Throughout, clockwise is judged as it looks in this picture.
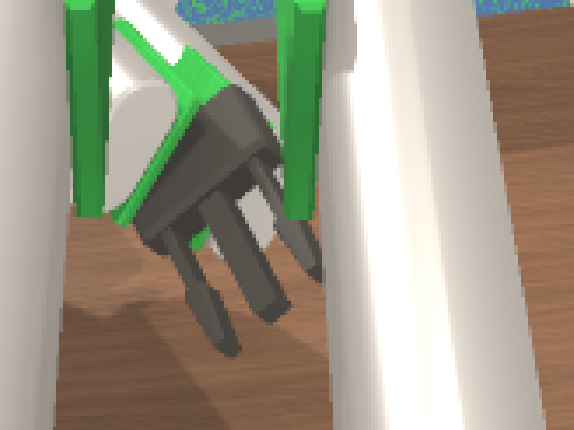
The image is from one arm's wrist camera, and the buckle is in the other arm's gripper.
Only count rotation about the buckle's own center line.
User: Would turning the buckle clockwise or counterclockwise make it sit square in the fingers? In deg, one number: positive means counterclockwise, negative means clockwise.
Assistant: 15
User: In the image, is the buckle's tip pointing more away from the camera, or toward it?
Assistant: toward
